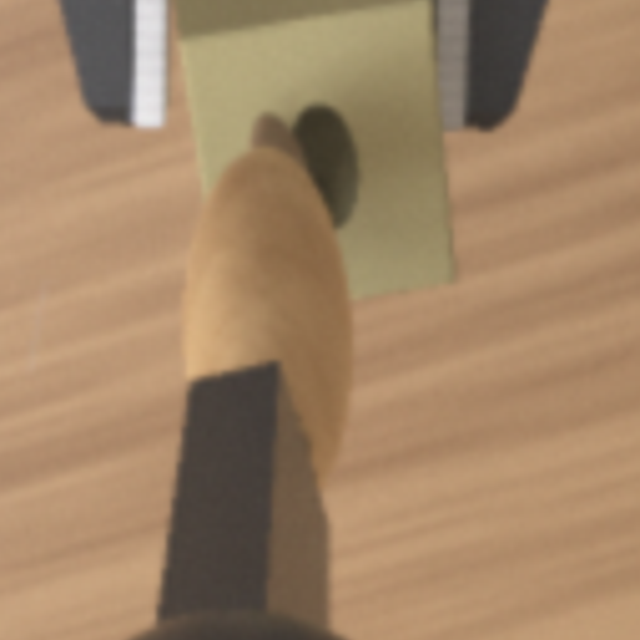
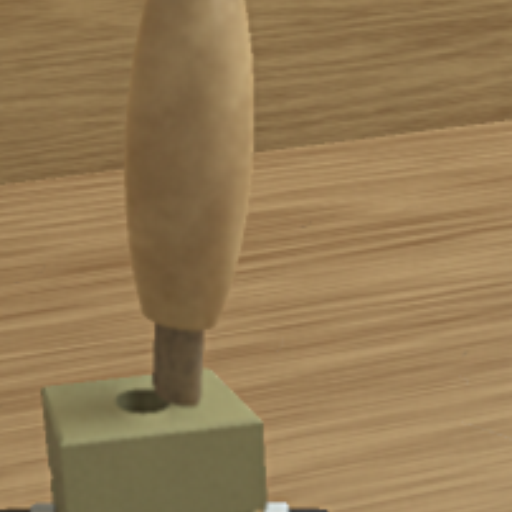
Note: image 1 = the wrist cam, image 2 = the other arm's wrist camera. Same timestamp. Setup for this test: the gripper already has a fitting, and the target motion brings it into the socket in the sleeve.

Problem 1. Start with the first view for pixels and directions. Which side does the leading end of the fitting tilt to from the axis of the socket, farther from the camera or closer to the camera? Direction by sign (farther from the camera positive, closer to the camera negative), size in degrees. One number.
4
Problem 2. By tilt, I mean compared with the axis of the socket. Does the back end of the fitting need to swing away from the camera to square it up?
Yes
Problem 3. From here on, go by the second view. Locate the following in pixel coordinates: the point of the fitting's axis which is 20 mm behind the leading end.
[185, 179]
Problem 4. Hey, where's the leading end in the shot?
[175, 394]
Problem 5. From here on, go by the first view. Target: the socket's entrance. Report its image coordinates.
[323, 168]
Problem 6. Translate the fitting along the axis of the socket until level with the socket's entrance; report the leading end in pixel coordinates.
[280, 164]
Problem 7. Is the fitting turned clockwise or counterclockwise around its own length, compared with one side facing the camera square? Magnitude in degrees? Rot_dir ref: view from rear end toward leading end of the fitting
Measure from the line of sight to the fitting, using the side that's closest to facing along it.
18° counterclockwise
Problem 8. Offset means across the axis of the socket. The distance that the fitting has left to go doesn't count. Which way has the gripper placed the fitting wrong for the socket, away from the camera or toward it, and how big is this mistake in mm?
Toward the camera, 1.1 mm.
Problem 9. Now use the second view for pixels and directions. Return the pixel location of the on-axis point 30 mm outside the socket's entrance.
[115, 73]
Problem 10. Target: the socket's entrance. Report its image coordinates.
[142, 400]
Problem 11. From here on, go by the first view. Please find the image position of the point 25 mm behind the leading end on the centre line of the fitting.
[268, 347]
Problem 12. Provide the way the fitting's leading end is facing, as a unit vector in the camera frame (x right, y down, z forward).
[0.07, -0.64, 0.77]
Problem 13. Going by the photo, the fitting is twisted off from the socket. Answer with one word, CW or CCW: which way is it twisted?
CCW
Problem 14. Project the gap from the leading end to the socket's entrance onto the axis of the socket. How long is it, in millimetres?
0.5 mm
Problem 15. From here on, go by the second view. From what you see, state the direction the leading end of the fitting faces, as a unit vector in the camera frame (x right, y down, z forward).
[-0.04, 0.95, 0.32]
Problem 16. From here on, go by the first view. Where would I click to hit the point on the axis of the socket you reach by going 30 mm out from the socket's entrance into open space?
[368, 407]
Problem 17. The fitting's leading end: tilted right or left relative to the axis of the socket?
Right
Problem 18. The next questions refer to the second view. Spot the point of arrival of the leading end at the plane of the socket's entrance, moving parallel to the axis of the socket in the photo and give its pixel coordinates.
[176, 399]
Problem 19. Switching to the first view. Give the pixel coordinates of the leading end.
[280, 167]
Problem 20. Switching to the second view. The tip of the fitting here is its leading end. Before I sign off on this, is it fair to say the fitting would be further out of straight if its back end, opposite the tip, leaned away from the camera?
No
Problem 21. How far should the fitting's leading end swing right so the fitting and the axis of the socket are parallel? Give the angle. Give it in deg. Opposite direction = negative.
7
